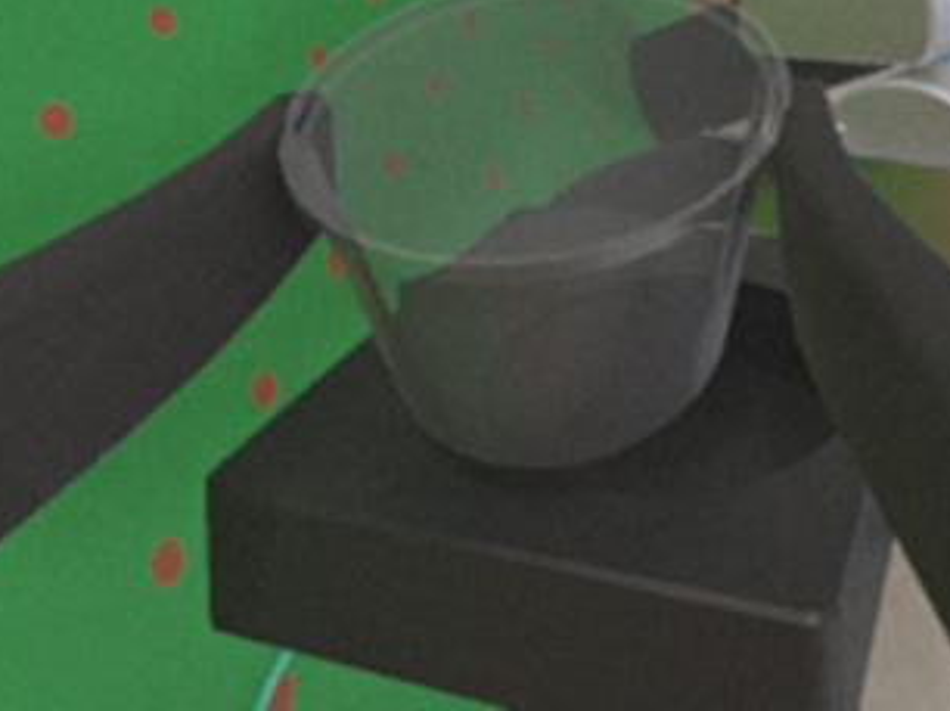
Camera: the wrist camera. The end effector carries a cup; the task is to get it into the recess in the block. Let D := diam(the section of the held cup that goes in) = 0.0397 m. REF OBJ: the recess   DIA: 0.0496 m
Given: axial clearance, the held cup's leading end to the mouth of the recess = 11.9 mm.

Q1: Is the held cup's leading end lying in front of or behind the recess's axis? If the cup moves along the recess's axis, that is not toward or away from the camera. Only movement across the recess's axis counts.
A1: in front
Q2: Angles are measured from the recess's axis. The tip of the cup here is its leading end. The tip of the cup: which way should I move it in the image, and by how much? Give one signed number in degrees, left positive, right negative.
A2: 2°
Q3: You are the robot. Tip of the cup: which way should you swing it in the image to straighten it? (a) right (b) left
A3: b
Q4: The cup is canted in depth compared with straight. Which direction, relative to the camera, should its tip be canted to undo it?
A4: Toward the camera
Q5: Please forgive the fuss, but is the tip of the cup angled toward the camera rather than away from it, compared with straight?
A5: No
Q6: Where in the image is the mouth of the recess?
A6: (673, 366)
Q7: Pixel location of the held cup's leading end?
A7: (564, 320)
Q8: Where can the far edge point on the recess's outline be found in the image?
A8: (663, 276)
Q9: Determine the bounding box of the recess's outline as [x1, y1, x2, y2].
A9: [481, 276, 862, 494]
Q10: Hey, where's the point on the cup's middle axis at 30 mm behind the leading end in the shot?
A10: (545, 108)
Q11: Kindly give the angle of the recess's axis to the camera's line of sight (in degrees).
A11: 60 degrees
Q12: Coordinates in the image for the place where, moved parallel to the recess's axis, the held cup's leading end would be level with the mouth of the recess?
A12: (566, 416)
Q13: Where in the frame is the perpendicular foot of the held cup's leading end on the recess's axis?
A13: (671, 277)
